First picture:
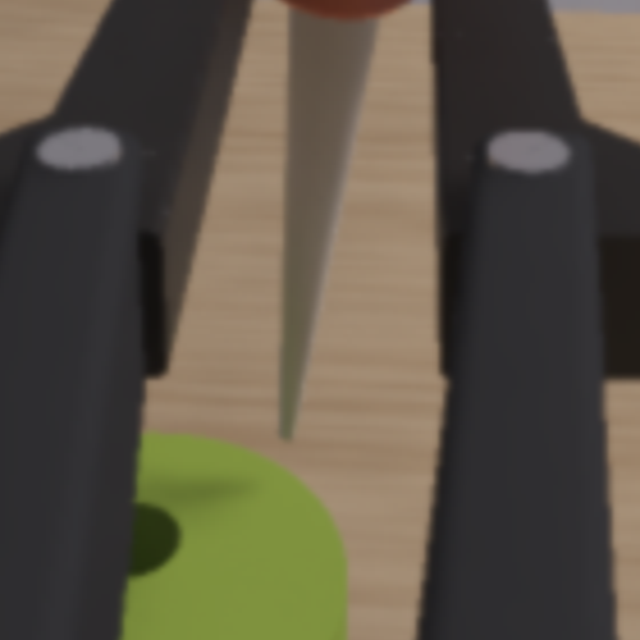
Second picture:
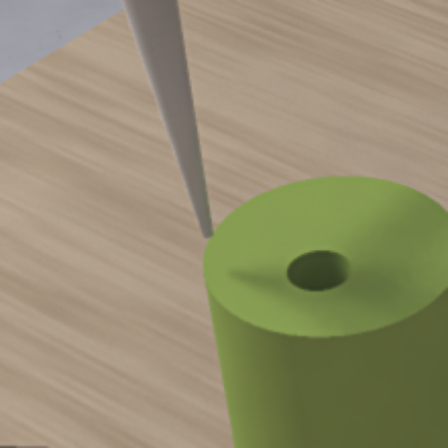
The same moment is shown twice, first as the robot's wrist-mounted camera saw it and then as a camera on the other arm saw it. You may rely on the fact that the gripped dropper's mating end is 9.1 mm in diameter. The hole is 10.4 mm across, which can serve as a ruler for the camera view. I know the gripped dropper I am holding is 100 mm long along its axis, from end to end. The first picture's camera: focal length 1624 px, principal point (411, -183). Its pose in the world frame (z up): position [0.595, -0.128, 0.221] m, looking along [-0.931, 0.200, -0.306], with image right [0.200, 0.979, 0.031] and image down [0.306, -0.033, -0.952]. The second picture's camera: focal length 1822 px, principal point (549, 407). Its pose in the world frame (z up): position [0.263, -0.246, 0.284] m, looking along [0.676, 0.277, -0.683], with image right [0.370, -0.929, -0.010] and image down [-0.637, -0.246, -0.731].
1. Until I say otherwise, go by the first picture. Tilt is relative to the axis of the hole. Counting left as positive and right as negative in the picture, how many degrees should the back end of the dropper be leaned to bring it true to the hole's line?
5.0°
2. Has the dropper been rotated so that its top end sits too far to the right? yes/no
yes
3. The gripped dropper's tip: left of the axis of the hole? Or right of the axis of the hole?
Right
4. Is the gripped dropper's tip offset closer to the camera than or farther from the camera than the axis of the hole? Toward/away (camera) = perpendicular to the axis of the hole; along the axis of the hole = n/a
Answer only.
Farther
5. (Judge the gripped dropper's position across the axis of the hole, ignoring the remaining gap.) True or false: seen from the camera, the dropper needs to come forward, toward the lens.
True
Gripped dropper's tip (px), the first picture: (286, 434)
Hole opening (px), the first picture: (129, 539)
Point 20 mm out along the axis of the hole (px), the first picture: (124, 369)
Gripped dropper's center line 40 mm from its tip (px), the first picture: (326, 89)
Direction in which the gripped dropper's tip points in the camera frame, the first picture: [-0.12, 0.94, 0.31]
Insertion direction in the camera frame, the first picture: [-0.03, 0.95, 0.31]
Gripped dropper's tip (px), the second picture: (208, 234)
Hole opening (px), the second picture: (319, 270)
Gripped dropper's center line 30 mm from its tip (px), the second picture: (166, 67)
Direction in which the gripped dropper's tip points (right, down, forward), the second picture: [0.08, 0.76, 0.64]
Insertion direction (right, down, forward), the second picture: [0.01, 0.73, 0.68]
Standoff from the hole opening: 6.3 mm
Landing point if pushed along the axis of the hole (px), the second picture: (213, 266)
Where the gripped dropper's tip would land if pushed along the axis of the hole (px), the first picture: (286, 485)
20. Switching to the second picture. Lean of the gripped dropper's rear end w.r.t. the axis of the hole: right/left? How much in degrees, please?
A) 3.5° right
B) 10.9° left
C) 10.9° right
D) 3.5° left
D
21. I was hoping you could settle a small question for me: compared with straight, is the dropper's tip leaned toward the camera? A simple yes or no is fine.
Yes
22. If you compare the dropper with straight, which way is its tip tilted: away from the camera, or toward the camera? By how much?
Toward the camera, 3.6 degrees
